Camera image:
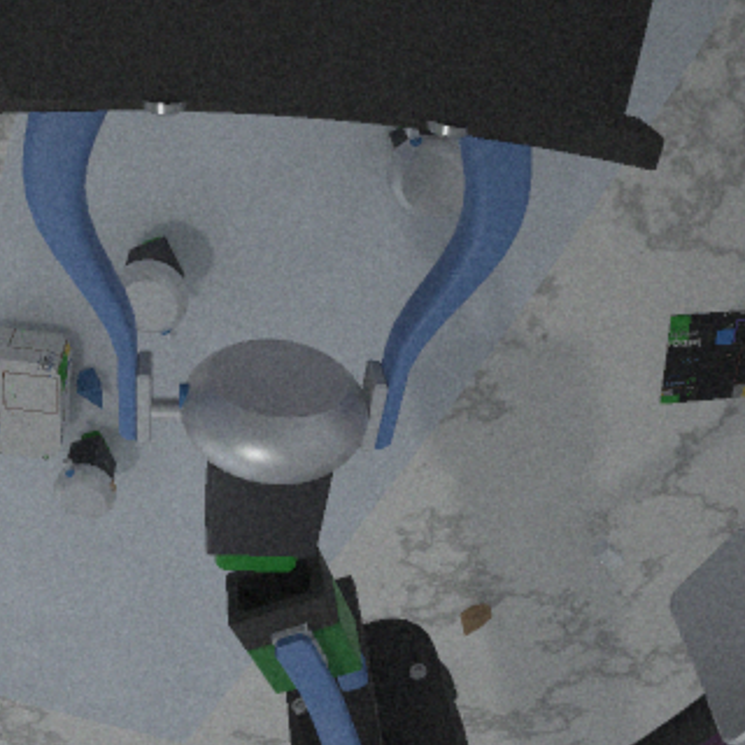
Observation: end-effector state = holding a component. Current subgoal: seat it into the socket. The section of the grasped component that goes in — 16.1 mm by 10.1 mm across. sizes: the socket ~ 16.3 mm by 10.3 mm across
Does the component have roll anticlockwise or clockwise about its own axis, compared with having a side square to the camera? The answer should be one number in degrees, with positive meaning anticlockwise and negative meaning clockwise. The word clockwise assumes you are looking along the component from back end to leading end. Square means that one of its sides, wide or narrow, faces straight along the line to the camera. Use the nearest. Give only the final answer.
9

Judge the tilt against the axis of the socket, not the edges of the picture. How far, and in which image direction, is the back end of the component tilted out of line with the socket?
26° to the right

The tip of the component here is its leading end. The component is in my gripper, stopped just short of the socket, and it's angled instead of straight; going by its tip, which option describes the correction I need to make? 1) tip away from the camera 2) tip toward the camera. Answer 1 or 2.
2

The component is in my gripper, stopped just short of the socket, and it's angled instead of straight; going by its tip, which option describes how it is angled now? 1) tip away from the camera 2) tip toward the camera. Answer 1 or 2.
1

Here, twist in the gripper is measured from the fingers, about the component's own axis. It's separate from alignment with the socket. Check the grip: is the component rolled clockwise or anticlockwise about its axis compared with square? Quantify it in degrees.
0 degrees

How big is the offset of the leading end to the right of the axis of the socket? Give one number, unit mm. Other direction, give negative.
0.0
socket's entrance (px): [272, 584]
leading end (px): [254, 553]
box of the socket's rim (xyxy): [236, 554, 311, 613]
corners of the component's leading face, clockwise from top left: [216, 535], [289, 537], [293, 571], [217, 570]
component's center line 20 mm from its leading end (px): [264, 480]
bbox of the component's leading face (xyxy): [216, 535, 293, 571]
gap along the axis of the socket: 10.3 mm
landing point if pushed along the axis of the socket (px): [272, 584]
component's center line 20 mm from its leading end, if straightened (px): [213, 486]
